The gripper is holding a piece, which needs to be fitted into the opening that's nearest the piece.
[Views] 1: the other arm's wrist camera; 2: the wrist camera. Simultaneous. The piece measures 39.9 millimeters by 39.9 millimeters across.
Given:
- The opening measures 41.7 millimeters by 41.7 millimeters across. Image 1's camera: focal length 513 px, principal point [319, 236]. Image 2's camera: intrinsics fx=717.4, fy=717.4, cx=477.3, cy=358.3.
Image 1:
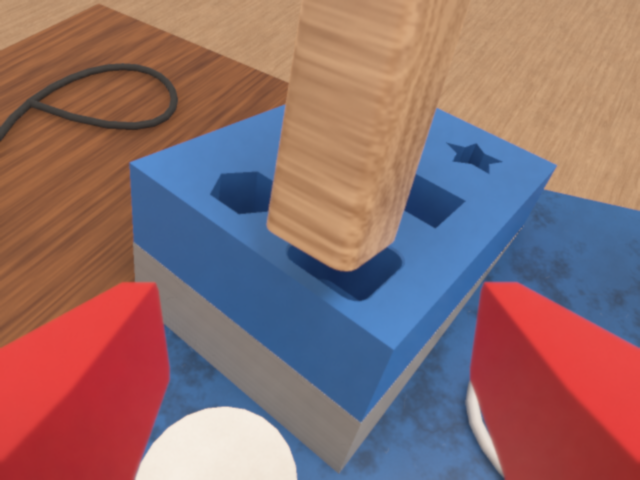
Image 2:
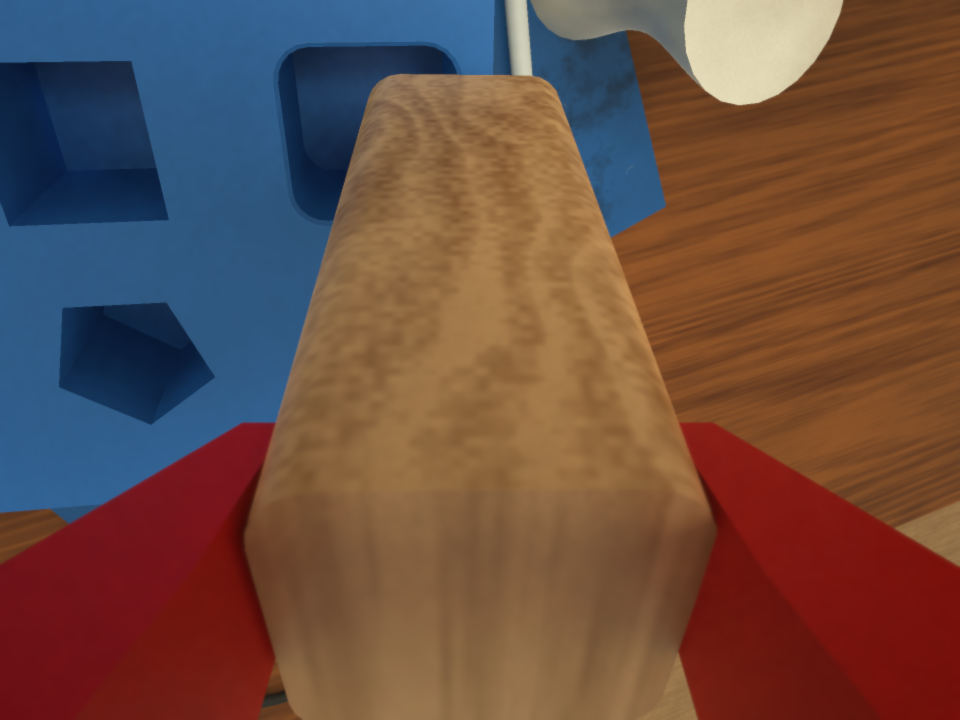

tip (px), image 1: [332, 231]
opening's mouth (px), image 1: [346, 255]
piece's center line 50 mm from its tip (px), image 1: [362, 105]
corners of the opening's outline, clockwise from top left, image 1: [280, 251], [336, 213], [409, 258], [358, 305]
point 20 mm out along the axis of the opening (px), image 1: [357, 220]
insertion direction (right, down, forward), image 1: [-0.19, 0.76, 0.63]
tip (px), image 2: [464, 169]
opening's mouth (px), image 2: [373, 139]
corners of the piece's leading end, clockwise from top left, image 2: [364, 73], [563, 75], [548, 250], [378, 250]
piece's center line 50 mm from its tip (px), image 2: [468, 292]
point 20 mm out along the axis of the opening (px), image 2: [374, 165]
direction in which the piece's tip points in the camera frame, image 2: [-0.03, -0.61, 0.79]
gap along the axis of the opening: 24.4 mm
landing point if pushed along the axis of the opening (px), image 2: [452, 137]
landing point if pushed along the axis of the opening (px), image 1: [320, 275]

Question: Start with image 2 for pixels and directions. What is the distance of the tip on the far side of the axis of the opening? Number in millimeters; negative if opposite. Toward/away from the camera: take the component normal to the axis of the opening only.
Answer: 3.2

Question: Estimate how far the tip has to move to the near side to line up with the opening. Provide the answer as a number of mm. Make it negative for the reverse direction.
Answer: 3.2

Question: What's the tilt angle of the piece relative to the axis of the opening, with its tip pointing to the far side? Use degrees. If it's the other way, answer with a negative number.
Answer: -3

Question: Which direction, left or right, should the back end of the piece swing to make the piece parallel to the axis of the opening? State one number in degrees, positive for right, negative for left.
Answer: 7

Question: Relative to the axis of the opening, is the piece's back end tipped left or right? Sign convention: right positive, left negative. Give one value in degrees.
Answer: -7

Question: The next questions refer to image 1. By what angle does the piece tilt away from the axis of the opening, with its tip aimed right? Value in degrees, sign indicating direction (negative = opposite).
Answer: 1
